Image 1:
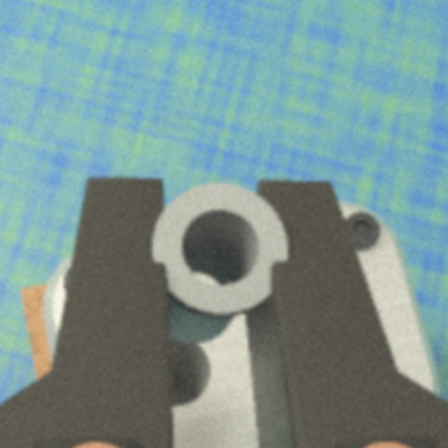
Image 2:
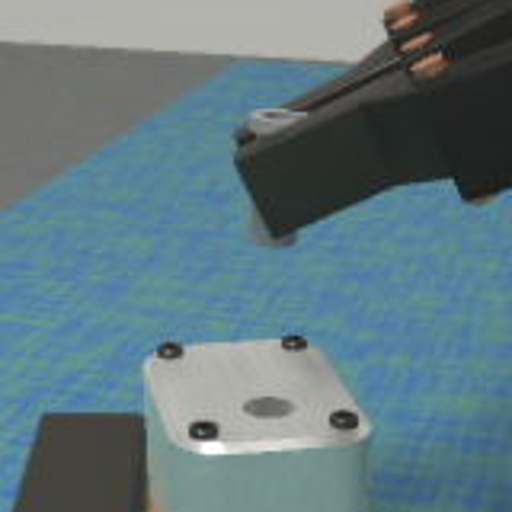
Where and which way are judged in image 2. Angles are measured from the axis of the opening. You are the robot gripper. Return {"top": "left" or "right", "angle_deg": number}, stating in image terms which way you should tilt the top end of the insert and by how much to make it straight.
{"top": "left", "angle_deg": 3}
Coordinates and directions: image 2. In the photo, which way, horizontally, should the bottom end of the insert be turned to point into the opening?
Right
